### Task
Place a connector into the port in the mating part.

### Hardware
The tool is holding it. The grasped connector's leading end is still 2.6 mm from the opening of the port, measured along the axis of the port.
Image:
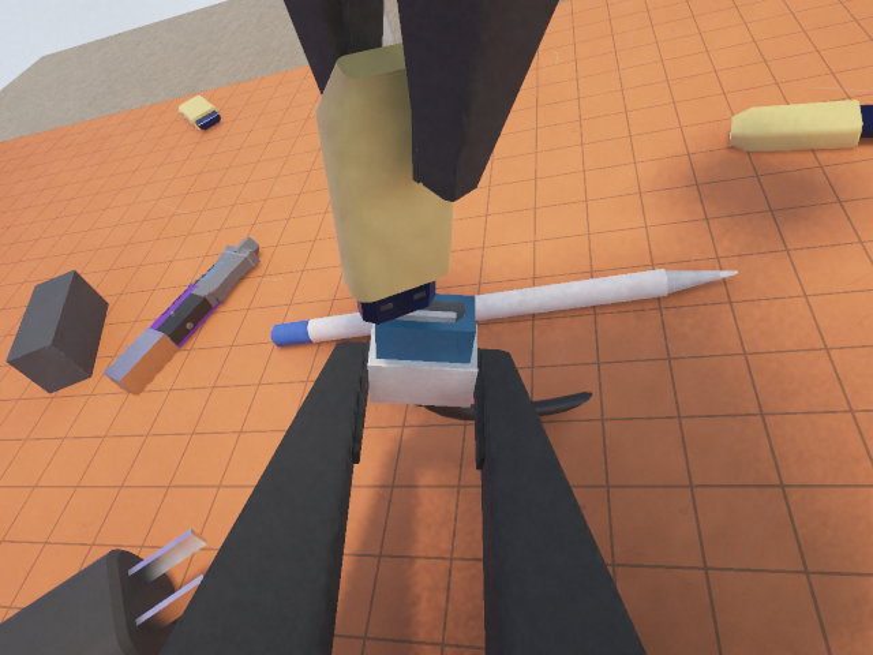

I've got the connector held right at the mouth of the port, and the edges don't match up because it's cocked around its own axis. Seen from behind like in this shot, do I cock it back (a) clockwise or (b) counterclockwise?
a

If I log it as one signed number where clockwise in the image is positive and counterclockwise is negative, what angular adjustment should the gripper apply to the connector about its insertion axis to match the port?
27°

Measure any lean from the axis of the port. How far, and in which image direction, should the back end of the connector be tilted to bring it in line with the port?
2° to the right

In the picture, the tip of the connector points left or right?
right

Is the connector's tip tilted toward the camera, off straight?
No.

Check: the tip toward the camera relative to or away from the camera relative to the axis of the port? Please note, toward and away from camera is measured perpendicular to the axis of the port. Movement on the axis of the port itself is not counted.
toward

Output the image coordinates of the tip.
[399, 307]

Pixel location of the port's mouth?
[426, 310]

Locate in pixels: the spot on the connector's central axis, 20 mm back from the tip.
[394, 224]

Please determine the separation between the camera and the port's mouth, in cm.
10.5 cm

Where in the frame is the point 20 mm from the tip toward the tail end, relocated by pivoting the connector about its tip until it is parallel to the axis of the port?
[400, 220]

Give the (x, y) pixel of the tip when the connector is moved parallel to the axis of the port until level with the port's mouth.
[399, 316]
